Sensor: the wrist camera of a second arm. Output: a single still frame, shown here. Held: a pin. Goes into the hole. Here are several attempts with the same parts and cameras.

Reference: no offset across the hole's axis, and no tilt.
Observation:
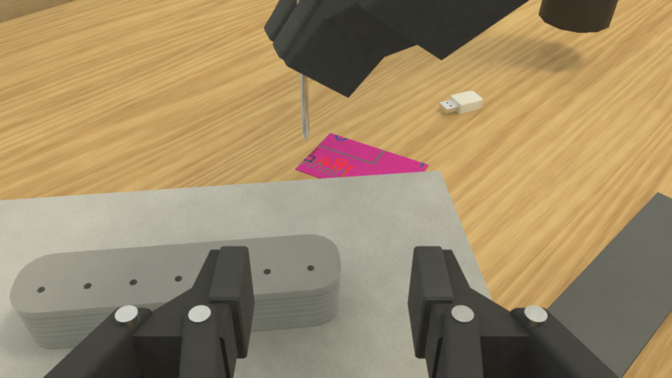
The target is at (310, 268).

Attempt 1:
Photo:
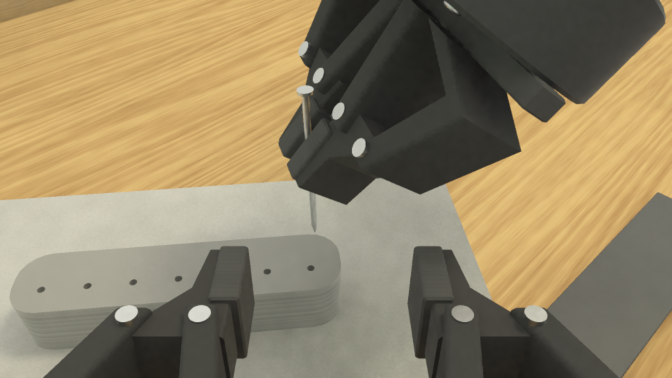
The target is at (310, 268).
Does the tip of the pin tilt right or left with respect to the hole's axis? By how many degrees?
2° right
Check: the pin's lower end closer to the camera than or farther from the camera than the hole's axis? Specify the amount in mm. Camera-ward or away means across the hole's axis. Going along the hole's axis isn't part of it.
5 mm farther
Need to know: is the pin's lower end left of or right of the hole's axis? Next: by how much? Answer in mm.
2 mm right
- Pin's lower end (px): (314, 232)
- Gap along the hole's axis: 11 mm

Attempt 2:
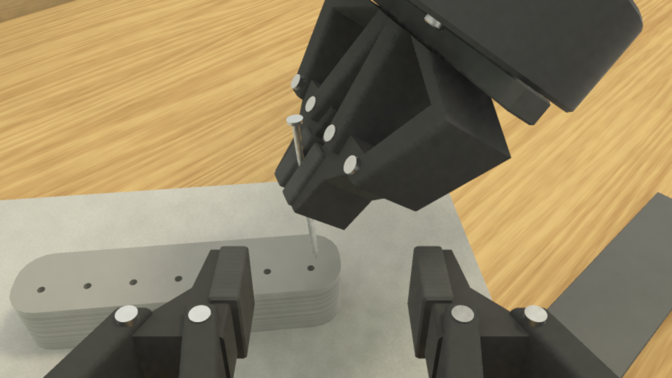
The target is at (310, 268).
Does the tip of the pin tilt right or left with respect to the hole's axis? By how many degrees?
5° right
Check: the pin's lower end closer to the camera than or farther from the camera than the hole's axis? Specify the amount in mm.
1 mm closer
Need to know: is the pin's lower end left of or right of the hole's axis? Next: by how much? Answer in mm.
2 mm right
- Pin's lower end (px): (316, 258)
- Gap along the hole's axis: 5 mm

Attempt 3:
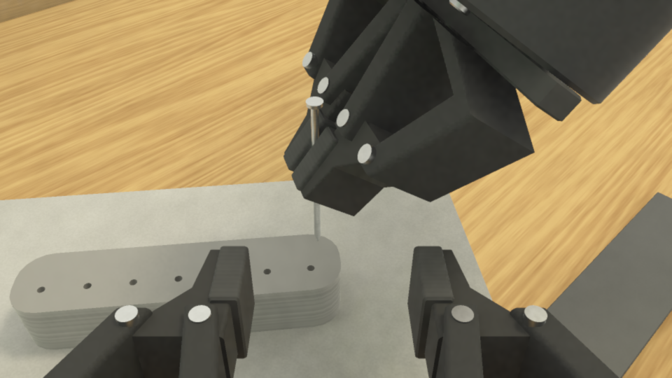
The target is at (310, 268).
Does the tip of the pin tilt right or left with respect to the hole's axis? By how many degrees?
0°
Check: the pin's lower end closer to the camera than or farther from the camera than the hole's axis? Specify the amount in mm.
1 mm farther
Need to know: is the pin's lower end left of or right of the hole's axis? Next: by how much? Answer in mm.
2 mm right
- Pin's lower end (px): (317, 240)
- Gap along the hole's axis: 12 mm

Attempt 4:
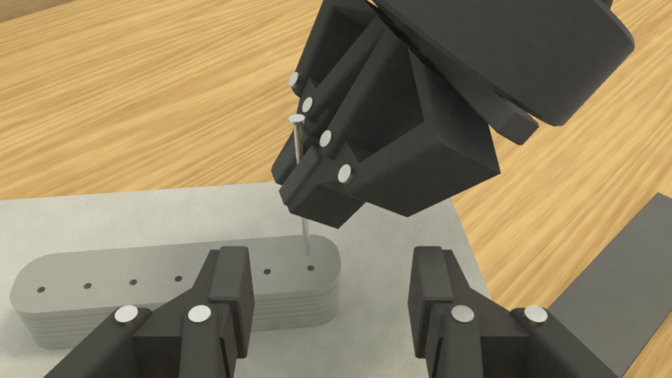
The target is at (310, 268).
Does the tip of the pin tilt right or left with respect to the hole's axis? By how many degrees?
2° right
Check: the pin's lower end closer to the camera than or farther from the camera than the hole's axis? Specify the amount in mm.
3 mm farther
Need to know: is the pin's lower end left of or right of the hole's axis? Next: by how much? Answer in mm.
1 mm left
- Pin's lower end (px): (307, 256)
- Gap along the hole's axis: 3 mm

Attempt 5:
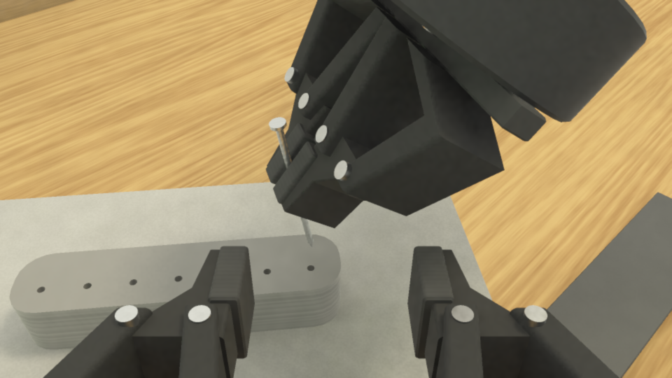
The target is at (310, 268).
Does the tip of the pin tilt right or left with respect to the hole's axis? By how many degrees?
9° right
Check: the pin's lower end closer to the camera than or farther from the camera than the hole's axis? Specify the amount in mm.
3 mm farther
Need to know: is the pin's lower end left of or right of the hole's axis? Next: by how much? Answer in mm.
1 mm right
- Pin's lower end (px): (312, 246)
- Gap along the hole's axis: 7 mm

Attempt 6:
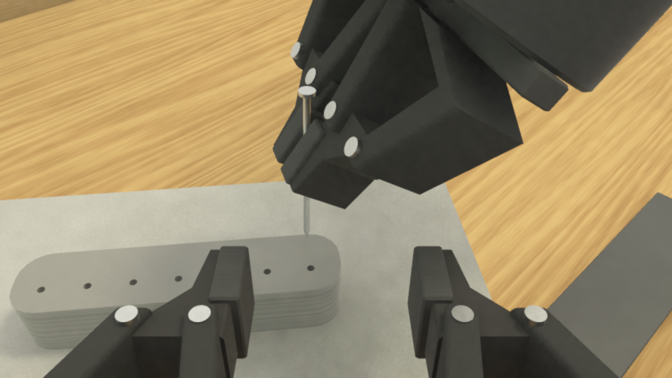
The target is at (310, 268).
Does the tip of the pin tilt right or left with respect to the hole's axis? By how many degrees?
2° left
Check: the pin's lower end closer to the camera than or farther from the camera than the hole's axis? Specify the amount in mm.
0 mm
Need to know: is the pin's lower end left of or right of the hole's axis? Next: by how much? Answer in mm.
1 mm left
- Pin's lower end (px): (306, 237)
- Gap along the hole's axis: 14 mm

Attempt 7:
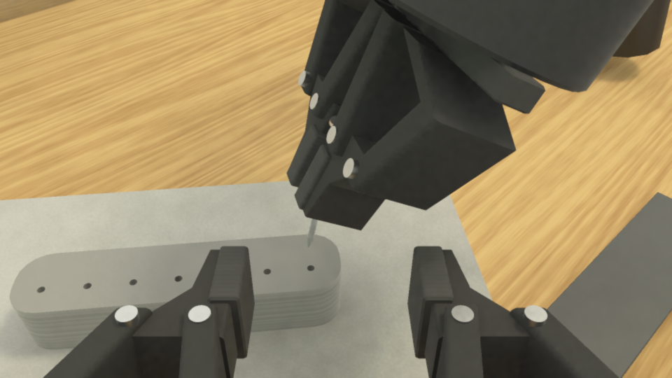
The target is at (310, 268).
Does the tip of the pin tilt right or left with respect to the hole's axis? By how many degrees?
10° left
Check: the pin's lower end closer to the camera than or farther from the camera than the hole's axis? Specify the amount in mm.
3 mm farther
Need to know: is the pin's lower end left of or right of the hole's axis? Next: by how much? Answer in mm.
1 mm left
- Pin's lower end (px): (308, 247)
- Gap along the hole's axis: 7 mm
